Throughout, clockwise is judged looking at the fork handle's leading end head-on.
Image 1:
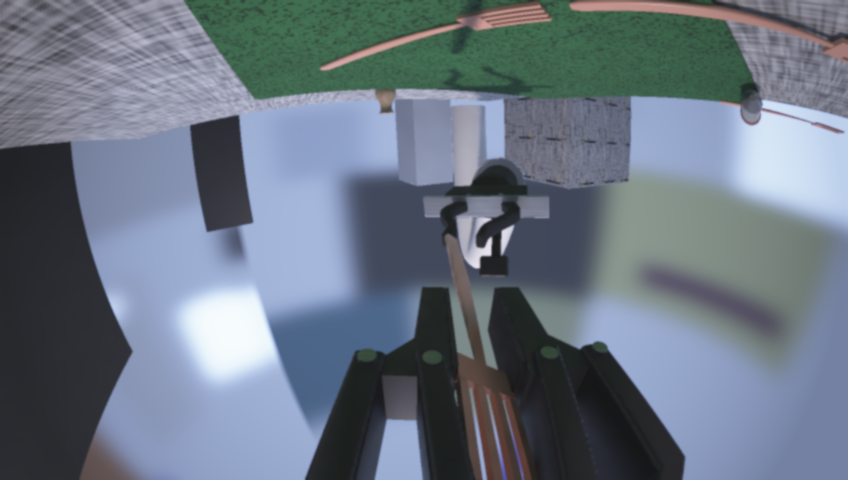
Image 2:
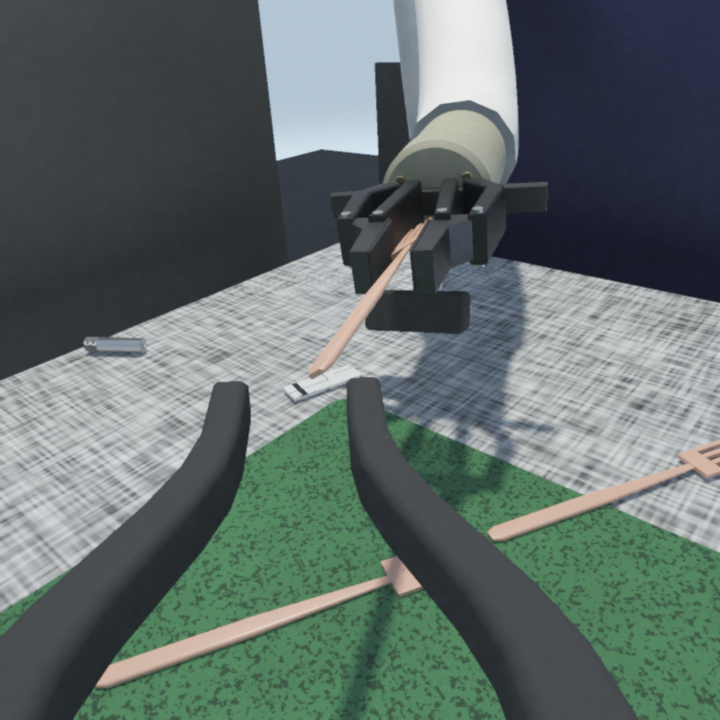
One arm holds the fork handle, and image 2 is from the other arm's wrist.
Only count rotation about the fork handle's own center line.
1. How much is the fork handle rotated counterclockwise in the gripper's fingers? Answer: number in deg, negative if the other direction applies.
30.4
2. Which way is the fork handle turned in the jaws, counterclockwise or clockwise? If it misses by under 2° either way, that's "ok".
Counterclockwise
